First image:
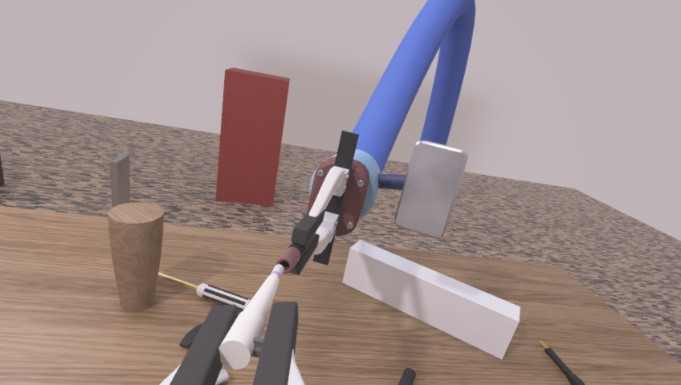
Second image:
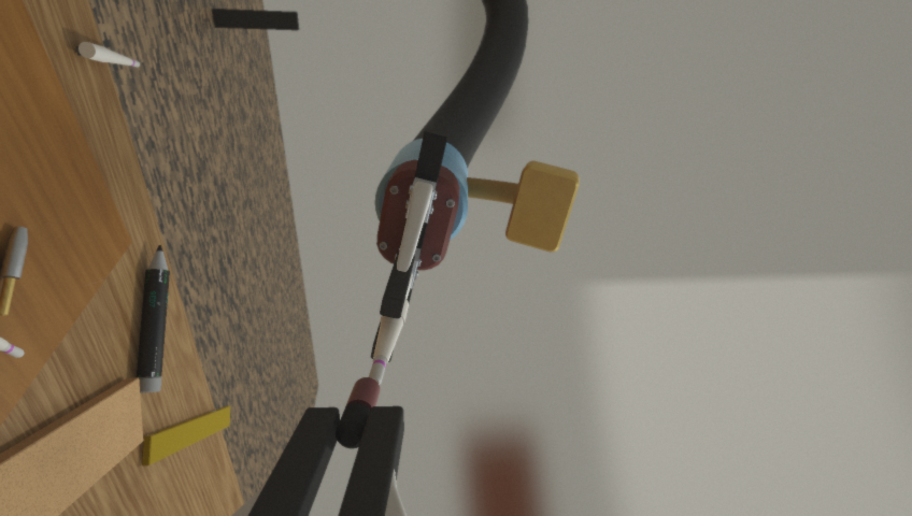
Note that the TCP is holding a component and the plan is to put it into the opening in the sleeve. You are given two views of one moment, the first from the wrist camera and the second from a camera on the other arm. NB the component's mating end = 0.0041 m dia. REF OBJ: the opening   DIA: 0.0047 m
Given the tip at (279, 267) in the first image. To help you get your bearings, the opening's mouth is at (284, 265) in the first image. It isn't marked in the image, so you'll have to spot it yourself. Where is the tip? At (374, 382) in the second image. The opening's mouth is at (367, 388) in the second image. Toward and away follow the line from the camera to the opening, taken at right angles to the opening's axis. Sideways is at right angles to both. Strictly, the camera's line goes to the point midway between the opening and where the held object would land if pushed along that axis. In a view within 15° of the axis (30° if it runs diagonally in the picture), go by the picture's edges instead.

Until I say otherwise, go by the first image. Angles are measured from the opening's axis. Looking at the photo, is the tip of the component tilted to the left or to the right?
To the left.
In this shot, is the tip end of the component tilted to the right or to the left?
It's tilted to the left.
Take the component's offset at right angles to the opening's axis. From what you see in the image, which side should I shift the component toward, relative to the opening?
The right
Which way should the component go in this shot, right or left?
It should go right.
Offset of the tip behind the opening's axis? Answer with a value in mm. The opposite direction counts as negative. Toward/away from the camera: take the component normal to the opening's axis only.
-1
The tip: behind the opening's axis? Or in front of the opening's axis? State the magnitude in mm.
1 mm in front
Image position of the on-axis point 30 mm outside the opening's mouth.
(257, 301)
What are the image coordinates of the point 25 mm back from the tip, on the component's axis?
(263, 297)
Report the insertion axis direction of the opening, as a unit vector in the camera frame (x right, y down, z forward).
[0.16, -0.22, 0.96]
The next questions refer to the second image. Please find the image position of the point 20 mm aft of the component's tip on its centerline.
(384, 348)
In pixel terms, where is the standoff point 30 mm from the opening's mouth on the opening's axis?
(381, 346)
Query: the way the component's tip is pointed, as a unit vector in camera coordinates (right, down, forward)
[-0.01, 0.32, -0.95]
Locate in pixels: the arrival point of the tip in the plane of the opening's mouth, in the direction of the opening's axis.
(371, 390)
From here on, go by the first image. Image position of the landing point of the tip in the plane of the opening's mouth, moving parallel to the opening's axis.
(283, 263)
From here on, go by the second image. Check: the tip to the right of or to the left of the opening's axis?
right
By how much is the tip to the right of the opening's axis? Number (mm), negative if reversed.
+1
